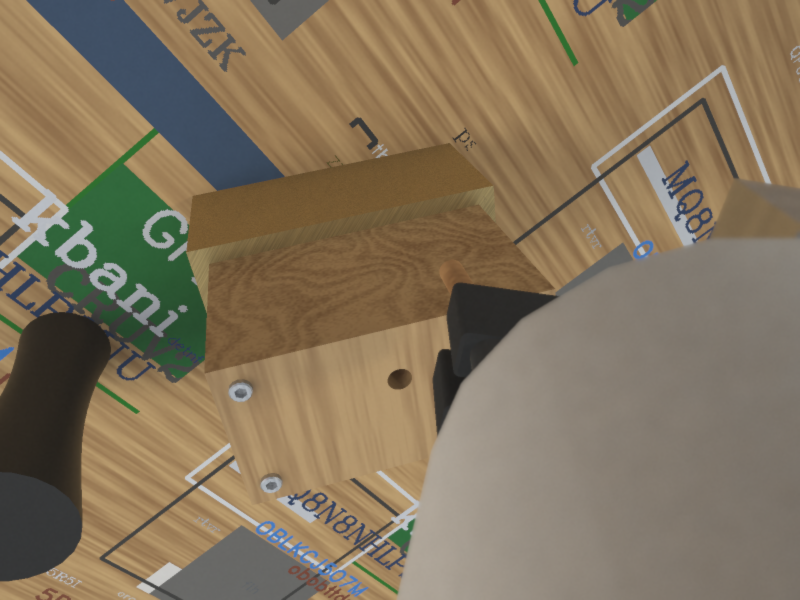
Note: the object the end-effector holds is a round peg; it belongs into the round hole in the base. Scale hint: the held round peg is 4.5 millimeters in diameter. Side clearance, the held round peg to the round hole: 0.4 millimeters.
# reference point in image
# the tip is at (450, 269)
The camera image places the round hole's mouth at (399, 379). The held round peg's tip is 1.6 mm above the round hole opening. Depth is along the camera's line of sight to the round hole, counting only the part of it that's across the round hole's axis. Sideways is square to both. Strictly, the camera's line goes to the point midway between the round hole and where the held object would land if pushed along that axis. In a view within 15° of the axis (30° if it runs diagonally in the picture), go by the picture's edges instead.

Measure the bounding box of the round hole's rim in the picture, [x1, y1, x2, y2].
[387, 368, 412, 389]

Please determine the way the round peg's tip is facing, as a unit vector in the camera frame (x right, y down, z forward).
[-0.19, -0.47, 0.86]

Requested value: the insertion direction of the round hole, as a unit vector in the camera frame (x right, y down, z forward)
[-0.23, -0.48, 0.84]

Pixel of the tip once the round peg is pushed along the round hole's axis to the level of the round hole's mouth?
(447, 265)

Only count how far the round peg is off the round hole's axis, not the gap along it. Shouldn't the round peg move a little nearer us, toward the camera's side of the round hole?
No

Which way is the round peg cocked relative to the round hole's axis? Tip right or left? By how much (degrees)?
right, 1°
